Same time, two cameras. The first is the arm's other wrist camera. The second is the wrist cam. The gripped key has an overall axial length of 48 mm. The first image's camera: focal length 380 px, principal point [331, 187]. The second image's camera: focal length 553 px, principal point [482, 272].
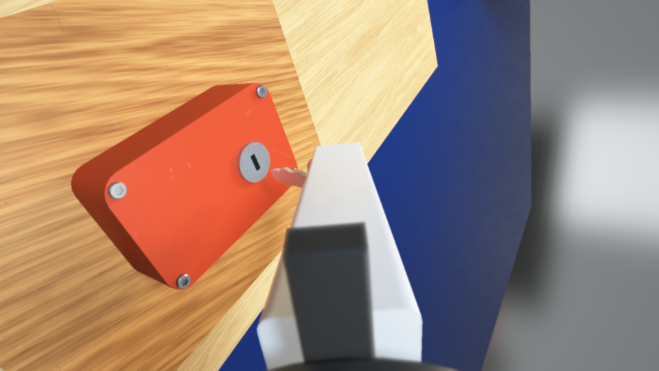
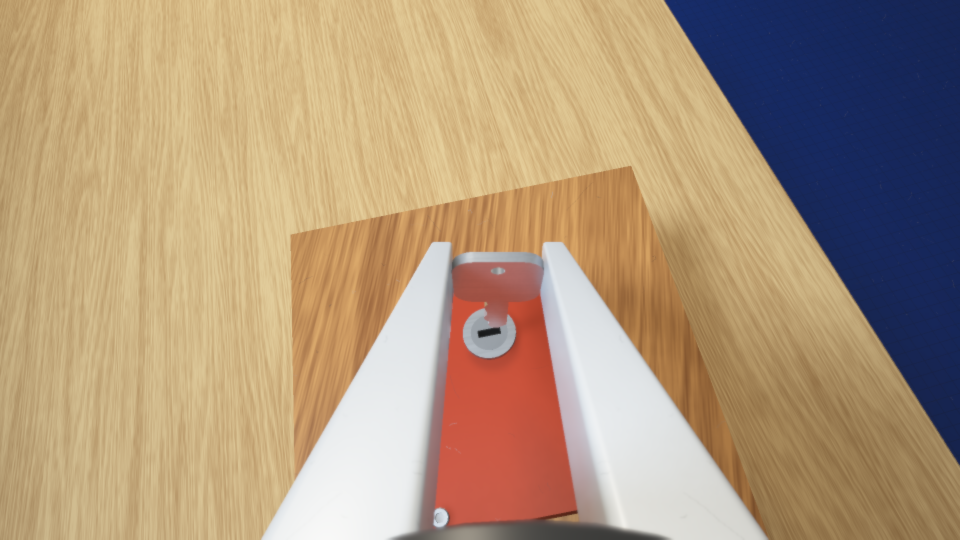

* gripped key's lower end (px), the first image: [272, 172]
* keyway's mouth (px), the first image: [255, 162]
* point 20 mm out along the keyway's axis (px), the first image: [285, 166]
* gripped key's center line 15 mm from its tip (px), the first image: [297, 178]
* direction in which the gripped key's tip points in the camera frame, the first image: [-0.83, -0.20, 0.52]
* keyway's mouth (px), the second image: [489, 332]
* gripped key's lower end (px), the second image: [494, 324]
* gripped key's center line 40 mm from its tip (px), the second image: [497, 271]
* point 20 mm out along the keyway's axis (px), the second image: [484, 312]
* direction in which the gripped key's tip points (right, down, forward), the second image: [0.00, 0.46, 0.89]
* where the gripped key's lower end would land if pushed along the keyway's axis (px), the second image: [497, 336]
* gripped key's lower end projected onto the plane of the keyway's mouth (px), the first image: [254, 169]
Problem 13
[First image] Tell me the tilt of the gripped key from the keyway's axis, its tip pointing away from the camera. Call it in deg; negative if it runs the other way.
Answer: -4
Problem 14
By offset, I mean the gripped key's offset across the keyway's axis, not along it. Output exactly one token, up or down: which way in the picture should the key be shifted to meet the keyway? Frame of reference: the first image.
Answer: up
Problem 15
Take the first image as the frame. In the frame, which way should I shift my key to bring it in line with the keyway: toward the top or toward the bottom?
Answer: top
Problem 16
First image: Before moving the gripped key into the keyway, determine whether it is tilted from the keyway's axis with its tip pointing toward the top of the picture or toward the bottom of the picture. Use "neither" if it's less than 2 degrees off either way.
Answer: up
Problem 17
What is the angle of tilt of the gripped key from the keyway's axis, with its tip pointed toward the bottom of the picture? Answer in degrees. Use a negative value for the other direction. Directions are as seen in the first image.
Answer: -4
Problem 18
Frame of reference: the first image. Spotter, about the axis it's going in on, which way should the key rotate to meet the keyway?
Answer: Counterclockwise
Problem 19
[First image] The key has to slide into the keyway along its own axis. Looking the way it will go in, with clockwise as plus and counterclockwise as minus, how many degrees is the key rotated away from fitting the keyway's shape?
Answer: +10°
